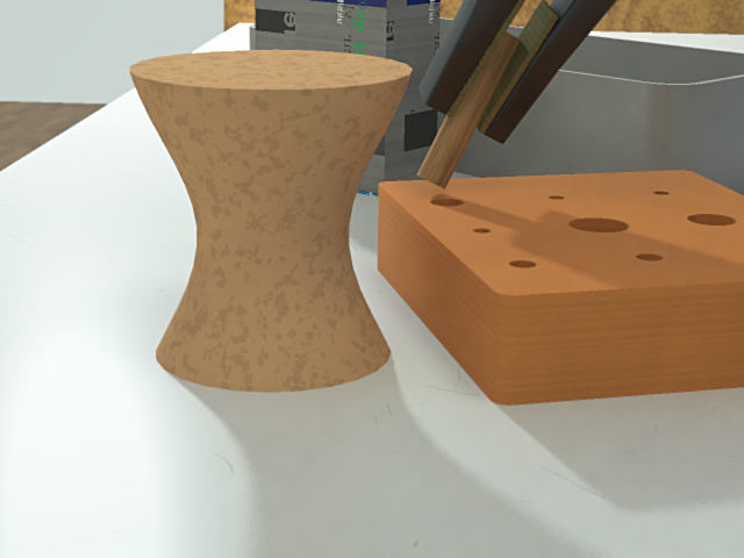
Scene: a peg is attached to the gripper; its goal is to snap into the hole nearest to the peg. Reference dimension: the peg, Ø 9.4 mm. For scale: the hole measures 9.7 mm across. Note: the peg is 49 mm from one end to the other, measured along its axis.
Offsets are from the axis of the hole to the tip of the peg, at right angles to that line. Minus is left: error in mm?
-5 mm

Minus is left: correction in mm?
5 mm

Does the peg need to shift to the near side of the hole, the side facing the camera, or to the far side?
near

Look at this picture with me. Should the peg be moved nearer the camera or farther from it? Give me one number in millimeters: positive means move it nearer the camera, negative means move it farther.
+10 mm

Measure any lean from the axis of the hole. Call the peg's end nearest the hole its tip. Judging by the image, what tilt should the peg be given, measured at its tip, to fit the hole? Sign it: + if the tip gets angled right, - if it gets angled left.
25.4°

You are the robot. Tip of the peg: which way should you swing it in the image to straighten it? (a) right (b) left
a

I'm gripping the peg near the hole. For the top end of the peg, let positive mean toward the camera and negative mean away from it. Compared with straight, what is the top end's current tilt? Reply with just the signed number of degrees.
-10.7
